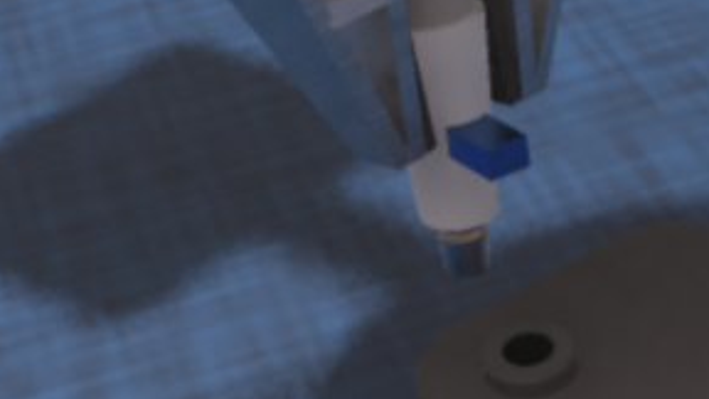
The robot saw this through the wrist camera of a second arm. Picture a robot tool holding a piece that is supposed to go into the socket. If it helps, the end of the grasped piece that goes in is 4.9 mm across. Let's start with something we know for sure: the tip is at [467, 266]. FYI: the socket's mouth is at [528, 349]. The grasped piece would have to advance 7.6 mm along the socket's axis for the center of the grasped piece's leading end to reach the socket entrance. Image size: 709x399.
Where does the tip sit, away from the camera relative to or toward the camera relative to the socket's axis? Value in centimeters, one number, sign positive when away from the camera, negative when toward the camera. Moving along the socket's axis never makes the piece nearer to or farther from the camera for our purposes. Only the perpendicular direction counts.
+0.6

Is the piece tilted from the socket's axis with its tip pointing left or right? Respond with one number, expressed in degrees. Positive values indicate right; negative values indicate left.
-2

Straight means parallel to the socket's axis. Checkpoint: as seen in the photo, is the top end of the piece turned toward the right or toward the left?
right

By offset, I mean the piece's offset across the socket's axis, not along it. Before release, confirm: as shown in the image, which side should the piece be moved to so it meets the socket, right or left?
Right

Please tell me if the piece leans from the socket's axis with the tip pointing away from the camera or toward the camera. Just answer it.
toward

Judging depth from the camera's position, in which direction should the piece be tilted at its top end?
Toward the camera's position
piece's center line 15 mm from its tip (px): [446, 129]
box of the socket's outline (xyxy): [501, 332, 554, 366]
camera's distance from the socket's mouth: 17.6 cm
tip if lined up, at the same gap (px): [517, 291]
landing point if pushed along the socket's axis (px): [479, 323]
